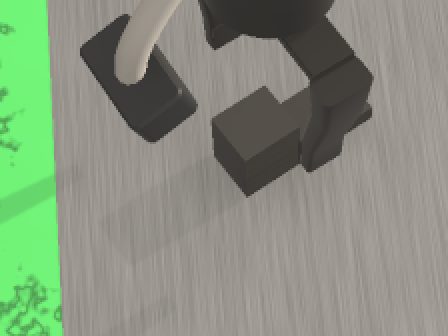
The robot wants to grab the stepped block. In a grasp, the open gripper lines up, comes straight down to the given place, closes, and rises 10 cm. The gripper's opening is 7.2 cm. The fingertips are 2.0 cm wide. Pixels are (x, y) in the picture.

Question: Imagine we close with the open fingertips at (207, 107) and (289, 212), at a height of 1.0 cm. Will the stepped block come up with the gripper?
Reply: Yes.
